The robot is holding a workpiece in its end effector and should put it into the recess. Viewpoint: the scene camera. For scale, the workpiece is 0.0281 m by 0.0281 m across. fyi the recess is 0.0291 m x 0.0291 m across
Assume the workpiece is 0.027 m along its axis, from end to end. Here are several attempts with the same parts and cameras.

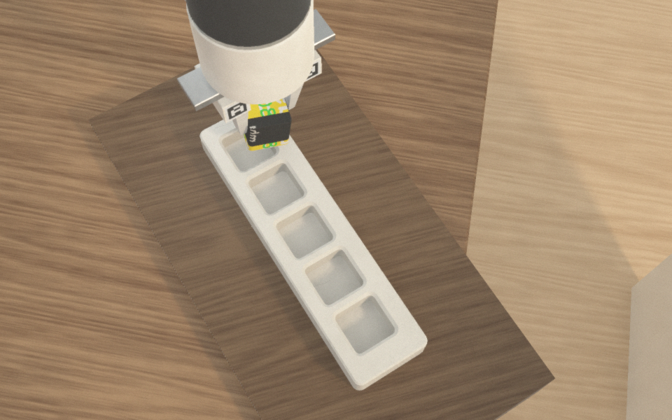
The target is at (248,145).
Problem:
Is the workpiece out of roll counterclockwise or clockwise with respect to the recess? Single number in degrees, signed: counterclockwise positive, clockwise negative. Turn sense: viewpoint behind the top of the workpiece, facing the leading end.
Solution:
-15.3

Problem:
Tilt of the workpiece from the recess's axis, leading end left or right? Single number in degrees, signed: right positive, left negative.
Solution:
-7.0

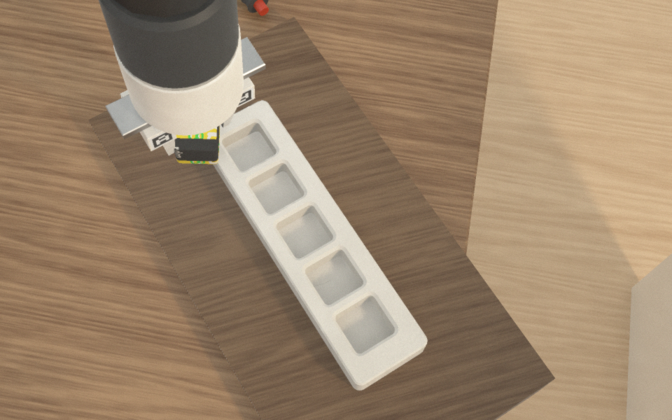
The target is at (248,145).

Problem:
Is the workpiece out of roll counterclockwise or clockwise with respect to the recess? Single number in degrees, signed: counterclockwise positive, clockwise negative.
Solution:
-31.6

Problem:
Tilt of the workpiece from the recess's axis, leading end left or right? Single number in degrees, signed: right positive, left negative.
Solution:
-2.0

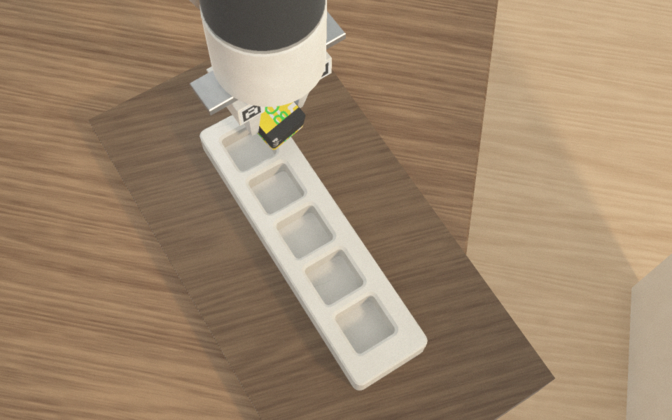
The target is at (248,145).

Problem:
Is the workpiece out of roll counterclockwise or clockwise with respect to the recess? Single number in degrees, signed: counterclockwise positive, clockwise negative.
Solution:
10.1

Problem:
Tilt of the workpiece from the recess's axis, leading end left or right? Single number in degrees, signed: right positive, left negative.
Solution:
-2.2

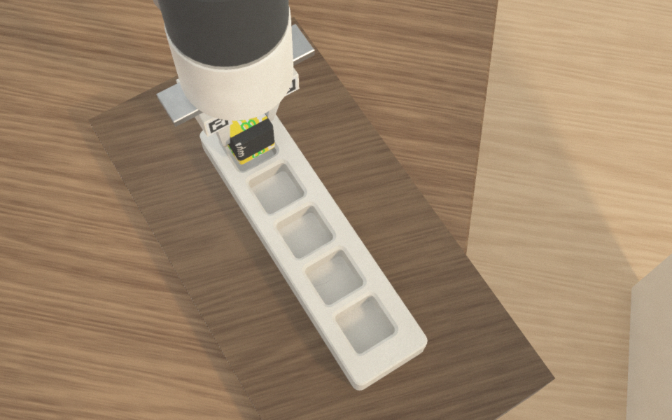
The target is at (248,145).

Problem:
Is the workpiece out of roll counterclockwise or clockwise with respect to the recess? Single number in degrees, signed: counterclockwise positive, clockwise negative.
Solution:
0.0

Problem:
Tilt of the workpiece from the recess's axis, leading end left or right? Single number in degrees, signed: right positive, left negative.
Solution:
0.0
